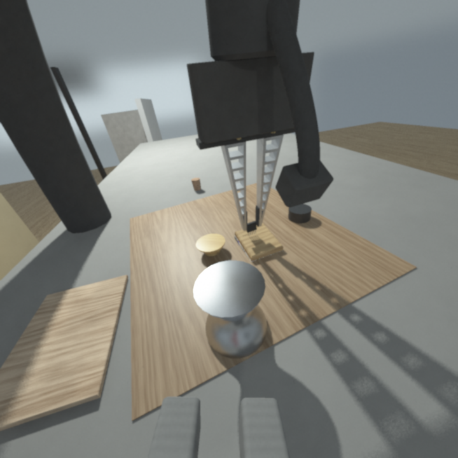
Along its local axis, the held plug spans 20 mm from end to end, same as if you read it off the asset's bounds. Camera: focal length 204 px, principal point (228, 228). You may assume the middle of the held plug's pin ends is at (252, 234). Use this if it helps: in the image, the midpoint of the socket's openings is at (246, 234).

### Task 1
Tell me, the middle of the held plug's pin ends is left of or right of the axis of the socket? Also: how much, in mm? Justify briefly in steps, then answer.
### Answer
Tip at (252, 234), socket at (246, 234)
Gap along the axis ≈ 1.5 mm
Pushed straight in, it lands at (252, 235)
Its miss has a component of 5.4 px right
Scale that way ≈ 0.73 px/mm
Offset = 5.4 / 0.73 = 7.4 mm
=> 7.4 mm right
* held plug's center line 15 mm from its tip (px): (251, 225)
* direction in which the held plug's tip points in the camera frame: [0.18, 0.78, 0.59]
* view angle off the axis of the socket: 48 deg
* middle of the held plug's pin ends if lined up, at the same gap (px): (246, 234)
